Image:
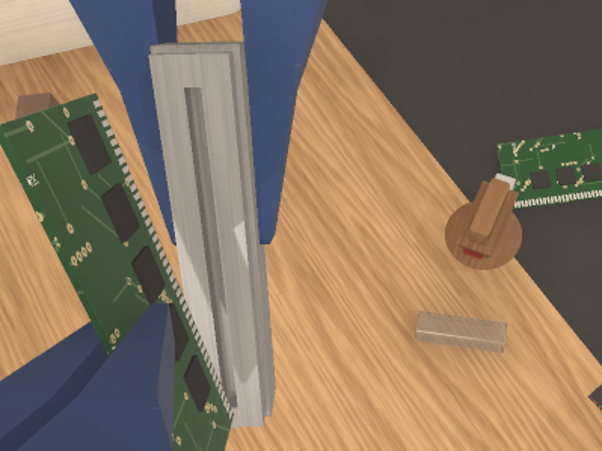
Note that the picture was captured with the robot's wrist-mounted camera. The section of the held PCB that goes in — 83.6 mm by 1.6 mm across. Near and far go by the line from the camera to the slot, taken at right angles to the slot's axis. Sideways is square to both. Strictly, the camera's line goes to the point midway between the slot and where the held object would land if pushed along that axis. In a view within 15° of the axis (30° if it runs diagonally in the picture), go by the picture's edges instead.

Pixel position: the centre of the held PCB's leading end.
[170, 274]
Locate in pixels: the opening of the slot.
[214, 267]
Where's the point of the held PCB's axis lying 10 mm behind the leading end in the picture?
[160, 290]
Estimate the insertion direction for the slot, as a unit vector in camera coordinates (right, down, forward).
[0.00, -0.46, 0.89]
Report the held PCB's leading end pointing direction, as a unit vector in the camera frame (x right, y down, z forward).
[0.00, -0.46, 0.89]
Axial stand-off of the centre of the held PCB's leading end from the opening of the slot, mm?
10.6 mm
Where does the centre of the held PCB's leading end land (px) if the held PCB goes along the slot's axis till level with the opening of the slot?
[180, 258]
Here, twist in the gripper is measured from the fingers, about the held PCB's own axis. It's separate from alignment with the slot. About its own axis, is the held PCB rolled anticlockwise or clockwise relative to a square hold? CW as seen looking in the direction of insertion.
anticlockwise
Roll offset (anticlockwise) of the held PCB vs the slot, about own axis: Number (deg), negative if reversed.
14
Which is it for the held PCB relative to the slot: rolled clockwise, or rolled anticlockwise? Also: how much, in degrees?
14 degrees anticlockwise
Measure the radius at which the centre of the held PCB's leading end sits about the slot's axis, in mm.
8.6
